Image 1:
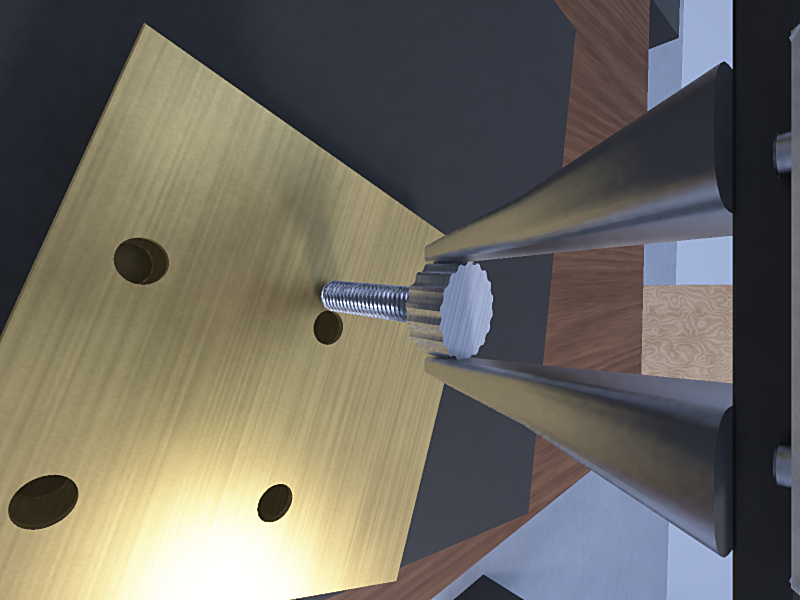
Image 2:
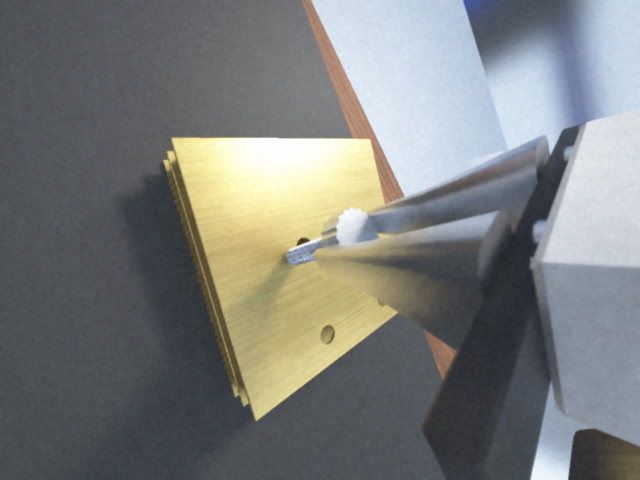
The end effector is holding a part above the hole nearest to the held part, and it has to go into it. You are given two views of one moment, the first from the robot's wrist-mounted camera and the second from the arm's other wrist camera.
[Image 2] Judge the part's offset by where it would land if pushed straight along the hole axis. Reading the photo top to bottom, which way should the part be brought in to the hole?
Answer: Toward the top

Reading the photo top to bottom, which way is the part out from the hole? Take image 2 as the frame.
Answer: Toward the bottom

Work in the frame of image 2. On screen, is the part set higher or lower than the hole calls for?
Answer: lower

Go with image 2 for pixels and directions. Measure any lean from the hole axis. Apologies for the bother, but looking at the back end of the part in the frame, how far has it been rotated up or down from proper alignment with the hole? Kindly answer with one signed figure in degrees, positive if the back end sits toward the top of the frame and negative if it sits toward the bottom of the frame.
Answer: +7°

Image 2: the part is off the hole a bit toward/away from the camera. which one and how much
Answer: toward, 9.0 mm
